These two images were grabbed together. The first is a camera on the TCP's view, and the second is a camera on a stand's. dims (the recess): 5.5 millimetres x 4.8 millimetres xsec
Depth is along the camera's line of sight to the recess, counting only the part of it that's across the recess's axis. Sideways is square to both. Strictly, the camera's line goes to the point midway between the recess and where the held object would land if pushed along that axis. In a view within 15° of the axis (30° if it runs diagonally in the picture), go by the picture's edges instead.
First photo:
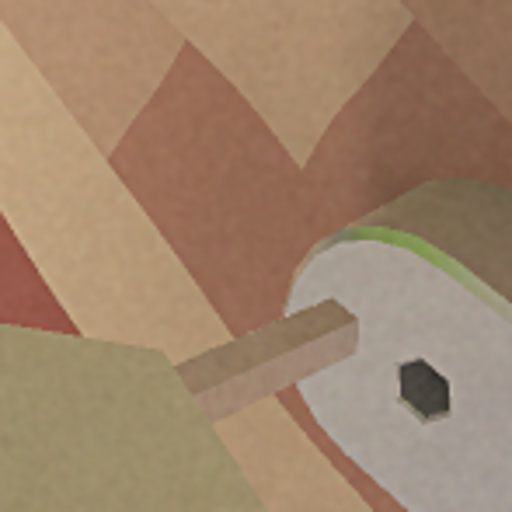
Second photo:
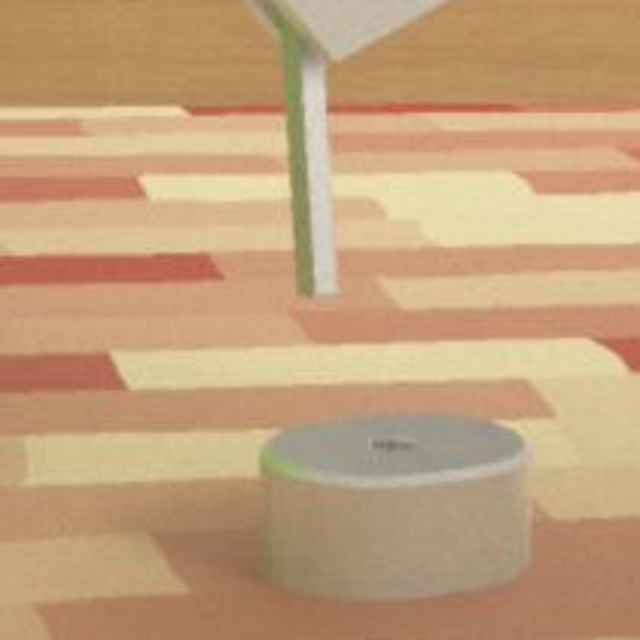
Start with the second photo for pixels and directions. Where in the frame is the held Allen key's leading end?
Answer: (317, 295)
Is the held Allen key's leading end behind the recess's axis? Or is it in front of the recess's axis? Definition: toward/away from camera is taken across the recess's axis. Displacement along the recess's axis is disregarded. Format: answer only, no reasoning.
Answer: Behind
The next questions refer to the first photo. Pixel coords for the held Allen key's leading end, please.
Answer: (333, 328)
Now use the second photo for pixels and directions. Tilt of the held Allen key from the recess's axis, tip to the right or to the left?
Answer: Right
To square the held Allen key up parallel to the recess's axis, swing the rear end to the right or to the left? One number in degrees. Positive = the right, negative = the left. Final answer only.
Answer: 5
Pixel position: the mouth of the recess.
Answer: (393, 443)
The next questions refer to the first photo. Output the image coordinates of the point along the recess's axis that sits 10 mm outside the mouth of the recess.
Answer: (349, 440)
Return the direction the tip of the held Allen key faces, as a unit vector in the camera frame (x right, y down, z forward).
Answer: [0.68, -0.15, 0.71]
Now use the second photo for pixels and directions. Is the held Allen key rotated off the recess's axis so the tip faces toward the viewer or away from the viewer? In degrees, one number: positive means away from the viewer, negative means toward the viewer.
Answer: -10
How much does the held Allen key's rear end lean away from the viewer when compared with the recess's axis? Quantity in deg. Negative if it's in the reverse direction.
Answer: 10
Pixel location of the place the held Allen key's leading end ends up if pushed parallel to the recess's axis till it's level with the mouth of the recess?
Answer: (315, 419)
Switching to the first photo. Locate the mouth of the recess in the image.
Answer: (421, 390)
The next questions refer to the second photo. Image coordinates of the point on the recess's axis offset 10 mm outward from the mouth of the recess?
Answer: (395, 355)
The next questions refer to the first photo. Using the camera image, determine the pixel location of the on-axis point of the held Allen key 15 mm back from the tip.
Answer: (218, 382)
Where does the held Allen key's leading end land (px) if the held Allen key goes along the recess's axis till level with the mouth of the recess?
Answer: (443, 261)
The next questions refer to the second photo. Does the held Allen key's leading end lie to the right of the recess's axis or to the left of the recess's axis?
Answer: Left
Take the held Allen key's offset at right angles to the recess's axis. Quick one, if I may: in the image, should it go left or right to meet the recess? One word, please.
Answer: right
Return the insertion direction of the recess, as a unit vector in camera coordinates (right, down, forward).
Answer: [-0.03, 0.97, 0.23]
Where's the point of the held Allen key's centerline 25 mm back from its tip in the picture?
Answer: (303, 72)
